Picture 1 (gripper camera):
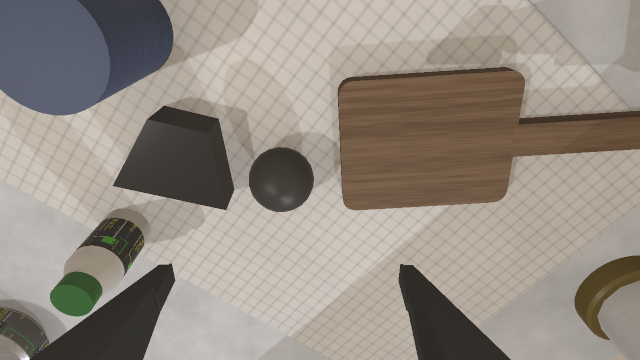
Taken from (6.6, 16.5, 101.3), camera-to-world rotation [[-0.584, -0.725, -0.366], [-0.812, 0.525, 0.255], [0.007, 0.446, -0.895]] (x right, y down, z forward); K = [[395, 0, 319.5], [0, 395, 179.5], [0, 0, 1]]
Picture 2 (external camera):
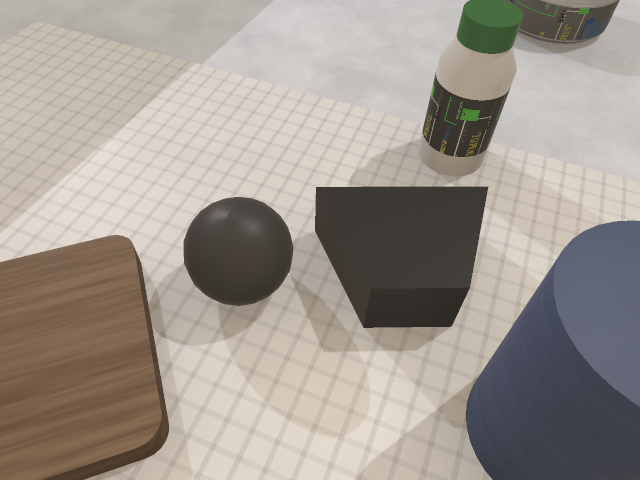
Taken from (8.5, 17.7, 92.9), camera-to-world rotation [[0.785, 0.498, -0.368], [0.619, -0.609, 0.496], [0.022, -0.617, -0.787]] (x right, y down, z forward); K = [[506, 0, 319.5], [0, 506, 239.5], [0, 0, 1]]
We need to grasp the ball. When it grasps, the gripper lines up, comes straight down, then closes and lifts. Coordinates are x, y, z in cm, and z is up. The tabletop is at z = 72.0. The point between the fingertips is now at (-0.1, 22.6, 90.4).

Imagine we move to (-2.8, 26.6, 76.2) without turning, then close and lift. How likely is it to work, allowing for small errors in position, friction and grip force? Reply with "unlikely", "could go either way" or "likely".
unlikely
